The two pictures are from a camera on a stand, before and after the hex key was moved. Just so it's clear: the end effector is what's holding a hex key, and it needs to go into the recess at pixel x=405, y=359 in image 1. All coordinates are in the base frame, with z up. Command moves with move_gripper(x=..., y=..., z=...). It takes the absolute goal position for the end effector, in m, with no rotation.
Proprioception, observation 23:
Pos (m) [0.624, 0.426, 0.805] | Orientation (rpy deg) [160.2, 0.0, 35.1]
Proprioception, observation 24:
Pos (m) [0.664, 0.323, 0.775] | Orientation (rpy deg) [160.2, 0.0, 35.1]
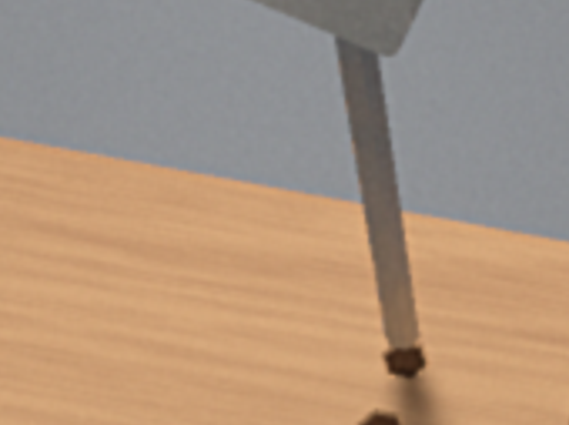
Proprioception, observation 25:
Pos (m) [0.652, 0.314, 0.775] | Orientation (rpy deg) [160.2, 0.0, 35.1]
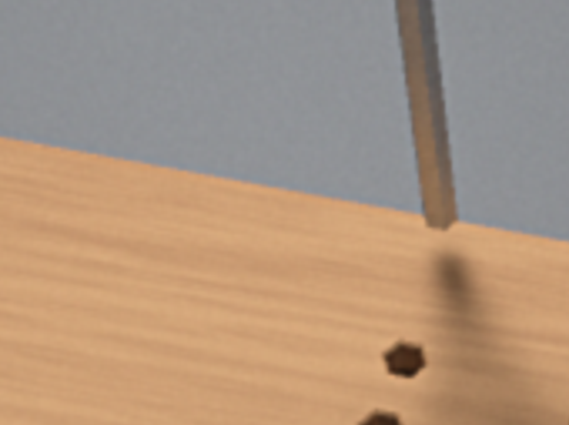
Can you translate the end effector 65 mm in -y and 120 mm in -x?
move_gripper(x=0.532, y=0.249, z=0.775)
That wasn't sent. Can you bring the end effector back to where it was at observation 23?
move_gripper(x=0.624, y=0.426, z=0.805)
